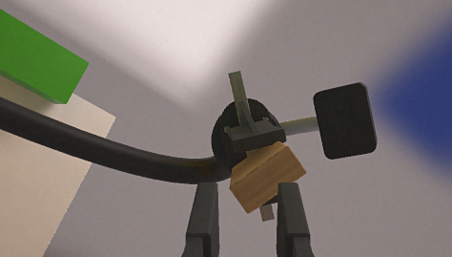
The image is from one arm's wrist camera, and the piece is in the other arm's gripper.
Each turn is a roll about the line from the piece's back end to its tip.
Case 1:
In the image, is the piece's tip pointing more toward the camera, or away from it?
toward
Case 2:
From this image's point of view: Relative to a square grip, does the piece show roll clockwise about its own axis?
no
